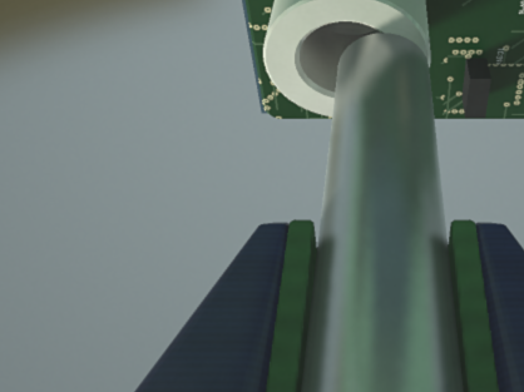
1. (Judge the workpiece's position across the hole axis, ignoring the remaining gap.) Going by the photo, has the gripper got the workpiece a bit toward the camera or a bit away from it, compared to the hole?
A bit away from the camera, 1 mm.

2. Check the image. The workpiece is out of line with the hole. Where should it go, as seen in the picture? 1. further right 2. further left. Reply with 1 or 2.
2

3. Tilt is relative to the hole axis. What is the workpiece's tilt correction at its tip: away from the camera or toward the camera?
The tip needs 6° toward the camera.

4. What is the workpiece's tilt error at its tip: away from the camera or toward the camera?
The tip is off by 6° away from the camera.
